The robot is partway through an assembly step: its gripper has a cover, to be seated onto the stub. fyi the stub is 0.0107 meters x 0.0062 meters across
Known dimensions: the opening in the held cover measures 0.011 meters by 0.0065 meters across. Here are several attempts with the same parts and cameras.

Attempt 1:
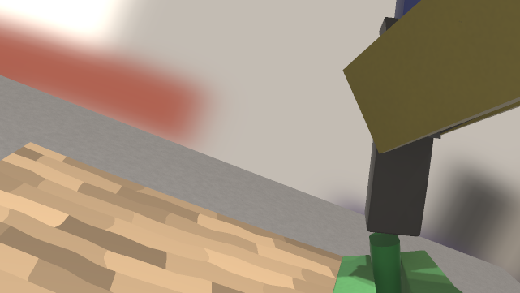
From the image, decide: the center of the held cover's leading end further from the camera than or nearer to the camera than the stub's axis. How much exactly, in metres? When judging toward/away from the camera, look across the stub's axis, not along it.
0.0014 m nearer
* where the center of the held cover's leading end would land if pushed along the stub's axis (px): [391, 240]

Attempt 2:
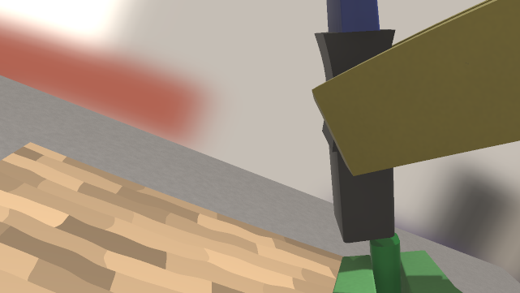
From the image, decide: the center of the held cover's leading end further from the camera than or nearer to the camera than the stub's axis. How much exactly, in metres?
0.0010 m further
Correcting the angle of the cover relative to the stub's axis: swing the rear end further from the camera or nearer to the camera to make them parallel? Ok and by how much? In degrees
10° further
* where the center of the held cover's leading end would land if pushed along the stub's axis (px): [363, 238]

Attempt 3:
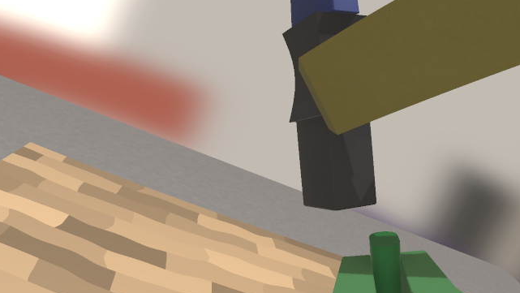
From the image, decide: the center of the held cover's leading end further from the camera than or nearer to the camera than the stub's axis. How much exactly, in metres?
0.0045 m further
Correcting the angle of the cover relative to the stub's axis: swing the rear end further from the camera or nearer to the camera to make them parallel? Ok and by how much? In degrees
6° nearer
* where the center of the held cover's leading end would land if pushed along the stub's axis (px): [341, 235]

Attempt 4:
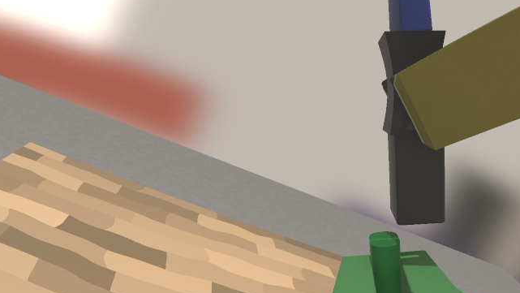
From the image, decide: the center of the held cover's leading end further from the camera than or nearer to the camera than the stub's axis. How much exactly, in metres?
0.0082 m further
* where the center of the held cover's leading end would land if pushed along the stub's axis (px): [416, 226]

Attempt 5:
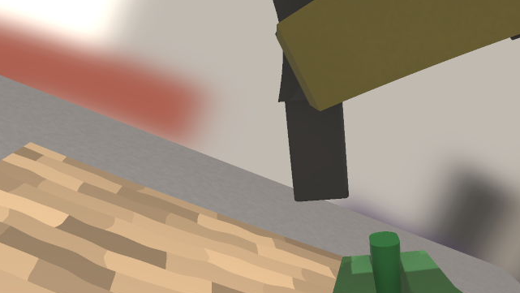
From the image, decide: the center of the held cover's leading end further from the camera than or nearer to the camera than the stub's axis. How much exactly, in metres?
0.0005 m nearer
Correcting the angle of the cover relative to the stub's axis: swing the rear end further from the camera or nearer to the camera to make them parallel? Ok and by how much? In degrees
5° further
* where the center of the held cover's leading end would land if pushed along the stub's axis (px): [327, 243]

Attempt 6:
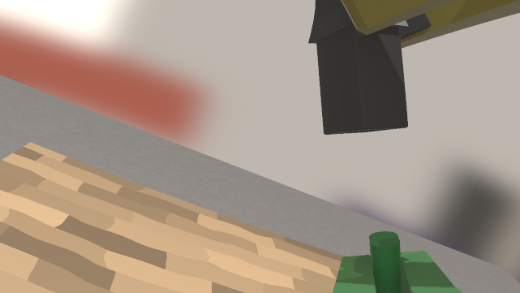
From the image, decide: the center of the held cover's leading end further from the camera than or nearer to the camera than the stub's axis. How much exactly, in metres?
0.0042 m nearer
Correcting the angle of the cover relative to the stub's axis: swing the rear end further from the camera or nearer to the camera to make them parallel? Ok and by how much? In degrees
6° nearer
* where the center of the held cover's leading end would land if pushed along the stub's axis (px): [372, 245]

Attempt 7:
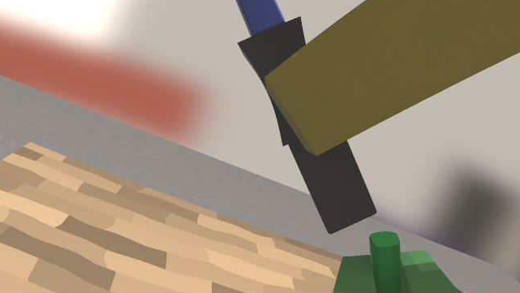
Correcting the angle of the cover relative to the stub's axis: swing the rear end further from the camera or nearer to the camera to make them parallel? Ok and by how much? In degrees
2° further
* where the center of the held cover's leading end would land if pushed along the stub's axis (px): [349, 241]

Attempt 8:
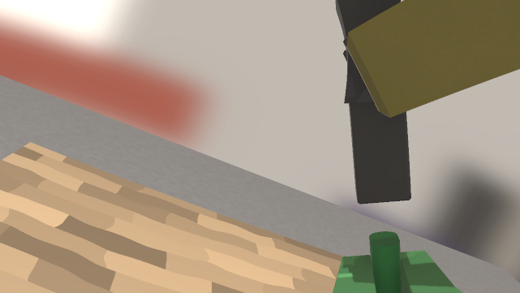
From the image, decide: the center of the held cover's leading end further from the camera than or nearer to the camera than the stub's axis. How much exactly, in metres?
0.0000 m
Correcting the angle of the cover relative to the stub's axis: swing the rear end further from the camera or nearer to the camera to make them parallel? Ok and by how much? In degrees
0°
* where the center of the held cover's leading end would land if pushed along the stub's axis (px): [384, 238]
